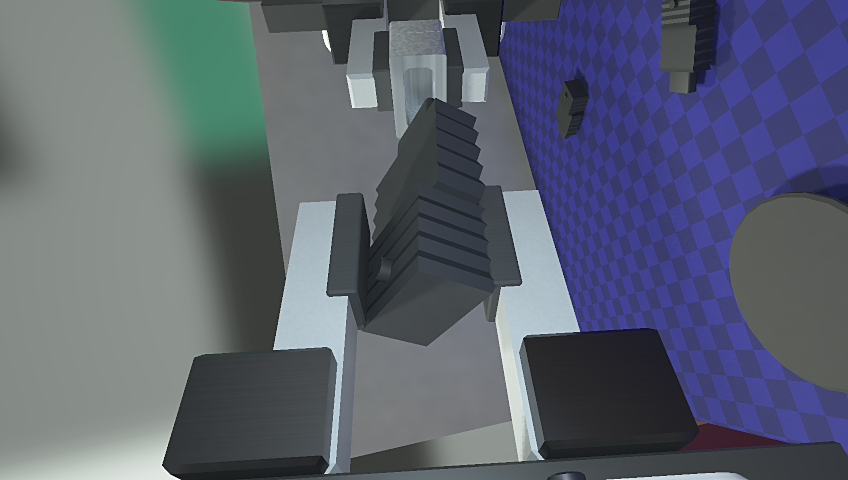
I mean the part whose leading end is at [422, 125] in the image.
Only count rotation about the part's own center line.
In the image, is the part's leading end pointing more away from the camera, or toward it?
Away
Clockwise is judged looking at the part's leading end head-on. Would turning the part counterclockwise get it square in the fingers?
No
